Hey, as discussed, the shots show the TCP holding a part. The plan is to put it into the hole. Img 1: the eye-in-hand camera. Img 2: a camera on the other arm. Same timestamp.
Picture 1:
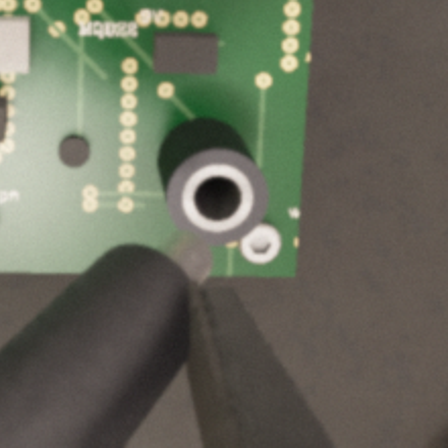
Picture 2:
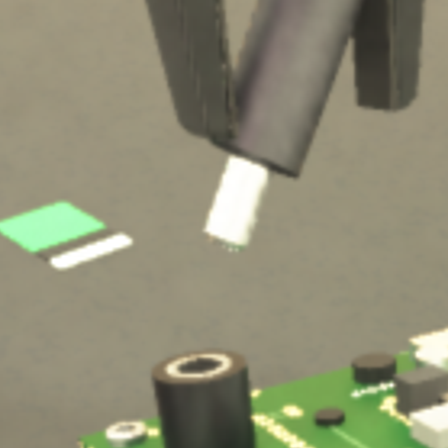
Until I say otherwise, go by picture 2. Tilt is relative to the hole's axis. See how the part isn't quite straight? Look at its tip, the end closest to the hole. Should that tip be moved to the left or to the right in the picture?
Right
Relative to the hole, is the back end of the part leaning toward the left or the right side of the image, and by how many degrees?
Toward the right side, 28 degrees
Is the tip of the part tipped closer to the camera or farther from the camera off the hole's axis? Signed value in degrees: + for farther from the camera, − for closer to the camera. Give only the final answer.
-14
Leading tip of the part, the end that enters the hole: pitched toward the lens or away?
Toward the lens
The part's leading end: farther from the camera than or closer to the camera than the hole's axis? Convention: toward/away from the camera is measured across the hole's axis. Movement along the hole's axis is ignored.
farther
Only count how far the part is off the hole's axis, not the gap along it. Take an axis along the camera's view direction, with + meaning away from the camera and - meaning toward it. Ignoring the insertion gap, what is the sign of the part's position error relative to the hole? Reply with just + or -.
+
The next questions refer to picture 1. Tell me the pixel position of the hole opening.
(217, 198)
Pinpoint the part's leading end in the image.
(191, 251)
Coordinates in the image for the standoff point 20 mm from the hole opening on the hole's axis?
(251, 283)
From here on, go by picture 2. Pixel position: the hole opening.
(199, 366)
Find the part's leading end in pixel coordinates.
(223, 245)
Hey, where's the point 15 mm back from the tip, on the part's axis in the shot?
(265, 127)
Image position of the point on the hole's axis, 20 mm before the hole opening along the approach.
(176, 209)
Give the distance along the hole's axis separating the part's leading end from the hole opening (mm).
15
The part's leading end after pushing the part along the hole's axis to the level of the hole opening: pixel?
(237, 358)
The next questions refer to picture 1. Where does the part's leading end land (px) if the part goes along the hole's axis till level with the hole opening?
(174, 193)
